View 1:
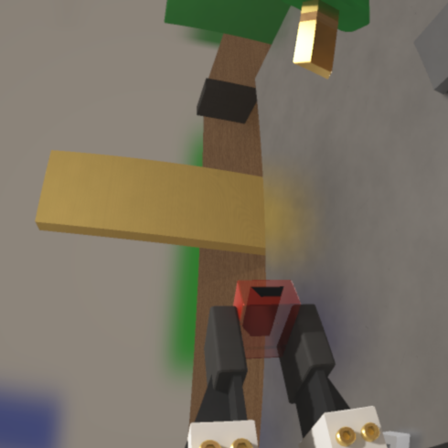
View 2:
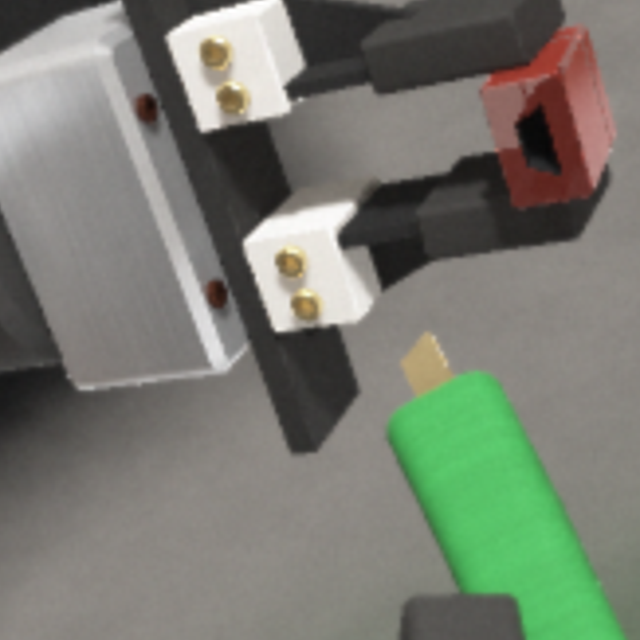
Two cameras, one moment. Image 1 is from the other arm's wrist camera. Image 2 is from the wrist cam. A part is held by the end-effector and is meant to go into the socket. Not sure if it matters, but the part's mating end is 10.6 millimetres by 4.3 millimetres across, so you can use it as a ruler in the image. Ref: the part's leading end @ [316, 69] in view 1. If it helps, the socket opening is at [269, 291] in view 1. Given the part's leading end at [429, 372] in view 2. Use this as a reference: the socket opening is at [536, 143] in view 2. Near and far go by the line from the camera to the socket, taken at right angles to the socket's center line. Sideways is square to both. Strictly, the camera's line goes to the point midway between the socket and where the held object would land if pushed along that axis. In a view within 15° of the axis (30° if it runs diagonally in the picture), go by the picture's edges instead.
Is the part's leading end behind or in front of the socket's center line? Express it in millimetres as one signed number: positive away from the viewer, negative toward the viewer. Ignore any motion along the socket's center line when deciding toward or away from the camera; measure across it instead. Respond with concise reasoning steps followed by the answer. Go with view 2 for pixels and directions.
View 2: tip at [429, 372], socket at [536, 143]
View 1: tip at [316, 69], socket at [269, 291]
Let g be the gap along the axis, d the offset away from view 2's camera, and s the offset to the right in view 2
s ≈ 1.2 mm
In view 2 it looks 27.2 mm out along the axis: 0.38 g + 0.93 d - 0.01 s = 27.2
In view 1 it looks 53.5 mm out along the axis: 0.77 g - 0.21 d + 0.6 s = 53.5
Solving: g = 68.9 mm, d = 1.1 mm
Final answer: 1.1
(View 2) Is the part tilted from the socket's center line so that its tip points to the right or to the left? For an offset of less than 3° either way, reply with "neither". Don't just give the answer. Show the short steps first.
Tip at [429, 372]
30 mm back along its center line: [513, 545]
If it were straight, that would be at [350, 522]
The difference has a component of 154.6 px to the right
At about 10.78 px/mm, that's 154.6 / 10.78 = 14.3 mm
Its rear end leans asin(14.3 / 30) = 28° that way, so its tip points to the left
Final answer: Left
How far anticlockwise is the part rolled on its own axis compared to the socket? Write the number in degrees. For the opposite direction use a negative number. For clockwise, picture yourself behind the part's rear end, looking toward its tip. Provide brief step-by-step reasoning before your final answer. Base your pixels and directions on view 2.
Across its tip, its midline runs from [412, 381] to [446, 363]
Matched to the socket, that would run from [411, 379] to [446, 365]
So it's rolled about 8° anticlockwise
Final answer: 8
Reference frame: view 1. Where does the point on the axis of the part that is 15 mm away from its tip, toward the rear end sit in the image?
[323, 19]
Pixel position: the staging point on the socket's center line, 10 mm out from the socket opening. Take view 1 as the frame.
[274, 267]
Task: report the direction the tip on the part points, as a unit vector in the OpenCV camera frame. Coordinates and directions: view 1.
[-0.22, 0.96, 0.18]
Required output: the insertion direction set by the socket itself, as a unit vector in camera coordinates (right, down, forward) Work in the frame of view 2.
[0.38, -0.50, 0.78]
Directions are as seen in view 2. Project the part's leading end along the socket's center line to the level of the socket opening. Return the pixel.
[540, 155]
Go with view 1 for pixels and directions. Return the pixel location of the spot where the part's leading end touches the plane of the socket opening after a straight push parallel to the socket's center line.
[274, 291]
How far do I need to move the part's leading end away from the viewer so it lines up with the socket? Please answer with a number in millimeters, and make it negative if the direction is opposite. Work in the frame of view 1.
-0.7
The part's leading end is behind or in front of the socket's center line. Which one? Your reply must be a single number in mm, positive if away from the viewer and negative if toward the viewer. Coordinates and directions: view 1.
0.7
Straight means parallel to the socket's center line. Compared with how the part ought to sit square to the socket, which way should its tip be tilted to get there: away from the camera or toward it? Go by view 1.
Away from the camera
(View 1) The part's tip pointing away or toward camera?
toward
